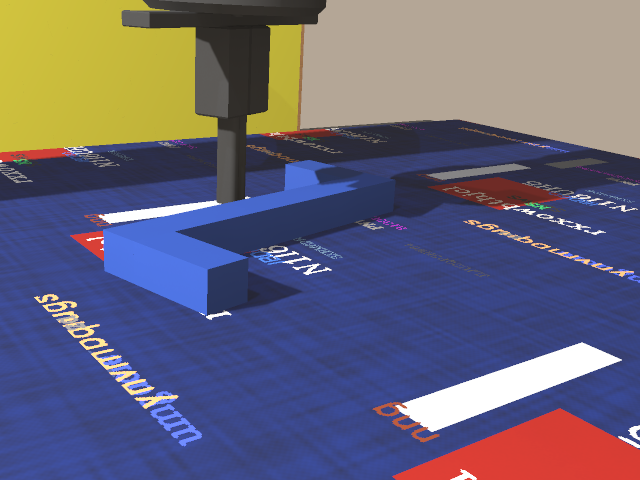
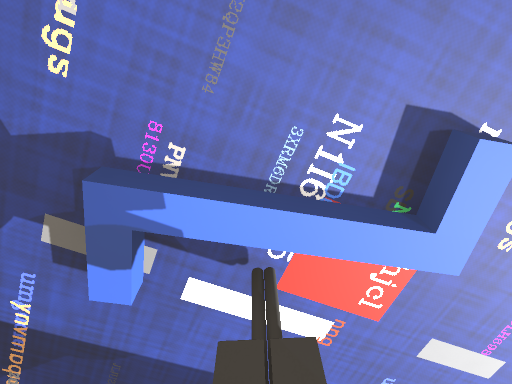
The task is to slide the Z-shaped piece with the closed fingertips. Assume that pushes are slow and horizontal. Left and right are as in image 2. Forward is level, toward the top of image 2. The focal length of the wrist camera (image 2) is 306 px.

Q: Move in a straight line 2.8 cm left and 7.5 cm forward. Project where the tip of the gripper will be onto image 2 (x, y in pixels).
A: (192, 120)

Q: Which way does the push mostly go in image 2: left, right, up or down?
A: up

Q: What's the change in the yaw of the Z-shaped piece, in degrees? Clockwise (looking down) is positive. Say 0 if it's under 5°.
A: 26

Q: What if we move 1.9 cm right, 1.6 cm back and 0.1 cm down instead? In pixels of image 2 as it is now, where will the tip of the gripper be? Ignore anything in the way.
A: (300, 299)

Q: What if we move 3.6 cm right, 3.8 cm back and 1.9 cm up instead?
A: (340, 368)

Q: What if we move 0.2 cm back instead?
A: (263, 280)
